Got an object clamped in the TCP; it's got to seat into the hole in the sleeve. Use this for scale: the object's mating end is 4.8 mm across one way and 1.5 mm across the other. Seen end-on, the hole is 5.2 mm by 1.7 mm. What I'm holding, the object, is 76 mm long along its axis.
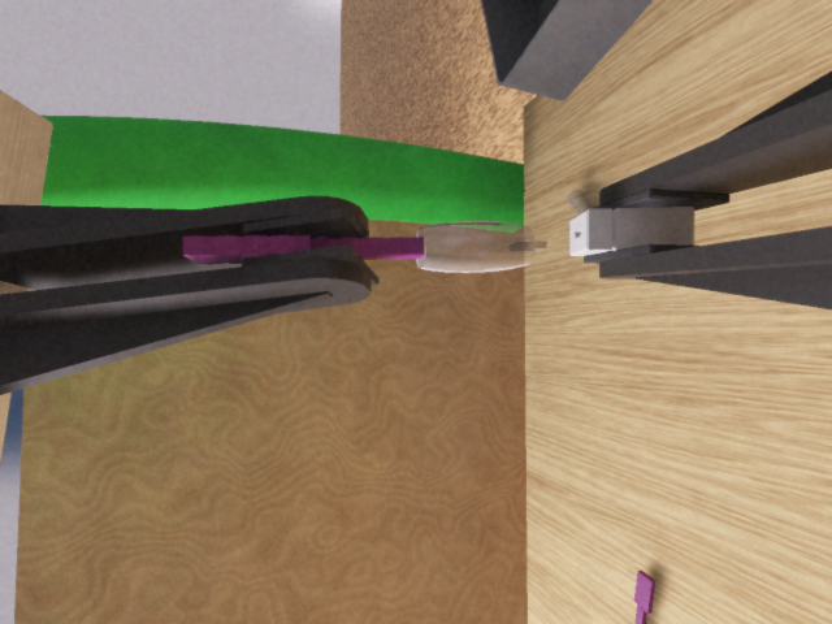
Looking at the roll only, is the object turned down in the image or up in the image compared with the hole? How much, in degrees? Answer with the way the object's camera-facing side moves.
Hard to tell from this view: probably between 13° up and 17° down. I'd look again from closer, or from another side.

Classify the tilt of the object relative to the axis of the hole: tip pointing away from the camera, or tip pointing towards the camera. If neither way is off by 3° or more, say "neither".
away

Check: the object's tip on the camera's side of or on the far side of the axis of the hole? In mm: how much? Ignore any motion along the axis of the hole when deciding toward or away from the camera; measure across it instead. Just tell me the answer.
camera's side, 2.7 mm

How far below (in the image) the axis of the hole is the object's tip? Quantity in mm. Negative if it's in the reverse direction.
2.8

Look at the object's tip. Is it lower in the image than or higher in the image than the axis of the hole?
lower

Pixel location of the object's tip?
(542, 246)

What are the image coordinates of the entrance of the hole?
(577, 233)

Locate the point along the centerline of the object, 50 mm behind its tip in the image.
(326, 249)

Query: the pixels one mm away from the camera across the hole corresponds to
1.4

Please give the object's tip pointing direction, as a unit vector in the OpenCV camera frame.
[0.97, -0.05, 0.24]

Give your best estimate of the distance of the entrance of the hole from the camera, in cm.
11.2 cm

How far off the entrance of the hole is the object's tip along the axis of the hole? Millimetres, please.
9.0 mm

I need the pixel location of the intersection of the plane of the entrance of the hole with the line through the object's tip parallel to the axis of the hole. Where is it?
(581, 245)
